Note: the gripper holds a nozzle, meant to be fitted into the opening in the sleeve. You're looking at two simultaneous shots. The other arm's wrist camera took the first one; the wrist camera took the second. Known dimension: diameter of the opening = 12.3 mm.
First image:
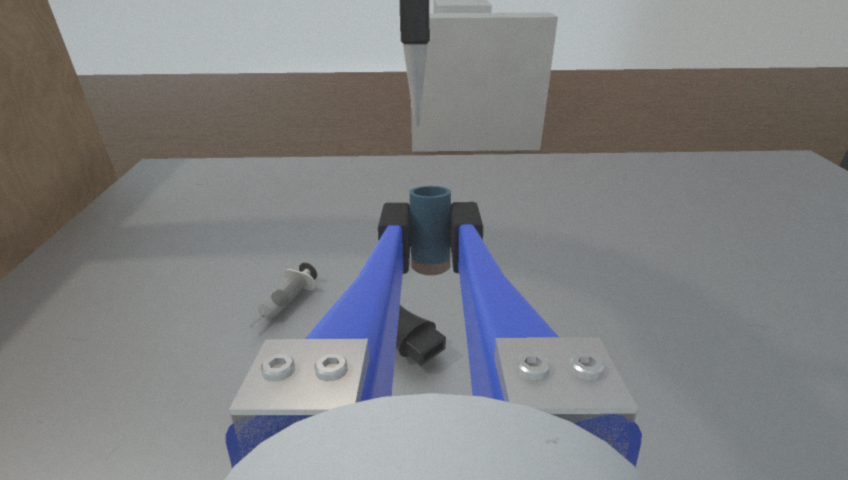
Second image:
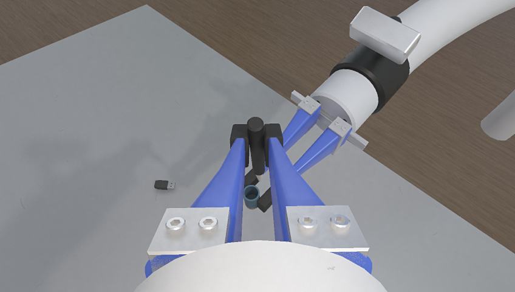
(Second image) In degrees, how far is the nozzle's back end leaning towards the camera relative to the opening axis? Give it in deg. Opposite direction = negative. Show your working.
Tip at (259, 180)
50 mm back along its center line: (257, 156)
If it were straight, that would be at (258, 155)
The difference has a component of 1.2 px nearer to the camera
At about 1.38 px/mm, that's 1.2 / 1.38 = 0.9 mm
Its back end leans asin(0.9 / 50) = 1° that way, so its tip points further from the camera
Answer: 1

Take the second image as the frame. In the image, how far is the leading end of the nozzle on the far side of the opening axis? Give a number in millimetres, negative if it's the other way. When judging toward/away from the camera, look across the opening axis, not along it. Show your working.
The second image: tip at (259, 180), opening at (251, 192)
The first image: tip at (417, 125), opening at (430, 191)
Let g be the gap along the axis, d the offset away from the second image's camera, and s the offset to the right in the second image
s ≈ 8.0 mm
In the second image it looks 8.8 mm out along the axis: 0.3 g + 0.95 d - 0.05 s = 8.8
In the first image it looks 21.2 mm out along the axis: 0.96 g - 0.19 d - 0.21 s = 21.2
Solving: g = 24.2 mm, d = 2.0 mm
Answer: 2.0

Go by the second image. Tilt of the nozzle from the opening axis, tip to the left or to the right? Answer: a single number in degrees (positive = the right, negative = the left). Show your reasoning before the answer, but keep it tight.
Tip at (259, 180)
50 mm back along its center line: (257, 156)
If it were straight, that would be at (258, 155)
The difference has a component of 1.2 px to the left
At about 1.51 px/mm, that's 1.2 / 1.51 = 0.8 mm
Its back end leans asin(0.8 / 50) = 1° that way, so its tip points to the right
Answer: 1
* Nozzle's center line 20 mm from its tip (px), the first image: (415, 60)
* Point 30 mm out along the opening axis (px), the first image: (429, 105)
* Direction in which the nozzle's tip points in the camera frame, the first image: [0.02, 0.93, 0.36]
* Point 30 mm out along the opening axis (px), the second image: (249, 181)
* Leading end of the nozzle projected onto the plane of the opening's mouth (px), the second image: (260, 190)
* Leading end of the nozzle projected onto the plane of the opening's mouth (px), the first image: (418, 197)

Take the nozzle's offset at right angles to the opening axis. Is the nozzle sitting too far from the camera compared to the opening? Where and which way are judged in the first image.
No

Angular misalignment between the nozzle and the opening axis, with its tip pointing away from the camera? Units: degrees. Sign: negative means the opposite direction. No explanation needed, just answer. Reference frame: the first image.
-1
